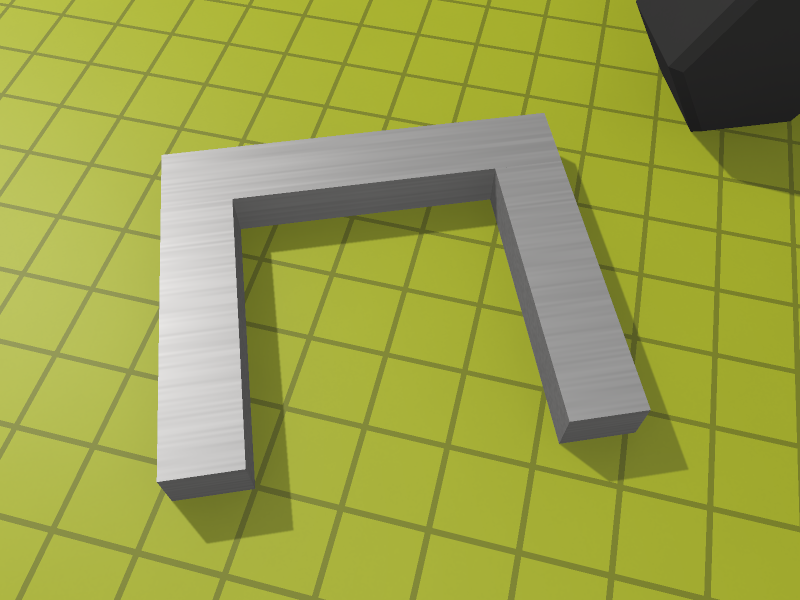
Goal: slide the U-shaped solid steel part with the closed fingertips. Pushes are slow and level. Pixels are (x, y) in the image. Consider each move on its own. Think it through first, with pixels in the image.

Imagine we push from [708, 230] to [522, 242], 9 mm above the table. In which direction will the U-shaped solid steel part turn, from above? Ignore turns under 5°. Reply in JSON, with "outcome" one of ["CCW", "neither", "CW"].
Center of mass: [375, 251]
Looking along the push, its line passes 2 mm left of the center of mass.
That leaves almost no lever to turn it.
Answer: {"outcome": "neither"}

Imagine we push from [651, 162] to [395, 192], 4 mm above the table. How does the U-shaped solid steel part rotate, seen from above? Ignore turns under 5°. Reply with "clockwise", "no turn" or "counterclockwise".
Center of mass: [375, 251]
Looking along the push, its line passes 23 mm right of the center of mass.
Pushing on the right turns it counterclockwise.
Answer: counterclockwise

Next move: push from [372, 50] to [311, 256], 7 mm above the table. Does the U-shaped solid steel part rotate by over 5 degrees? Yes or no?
Center of mass: [375, 251]
Looking along the push, its line passes 17 mm right of the center of mass.
Pushing on the right turns it counterclockwise.
Answer: Yes

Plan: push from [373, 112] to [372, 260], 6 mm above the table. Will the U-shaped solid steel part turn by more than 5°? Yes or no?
Center of mass: [375, 251]
Looking along the push, its line passes 1 mm right of the center of mass.
That leaves almost no lever to turn it.
Answer: No

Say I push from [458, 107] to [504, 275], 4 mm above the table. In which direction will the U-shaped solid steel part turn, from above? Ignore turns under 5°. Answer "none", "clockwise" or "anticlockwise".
Center of mass: [375, 251]
Looking along the push, its line passes 35 mm left of the center of mass.
Pushing on the left turns it clockwise.
Answer: clockwise
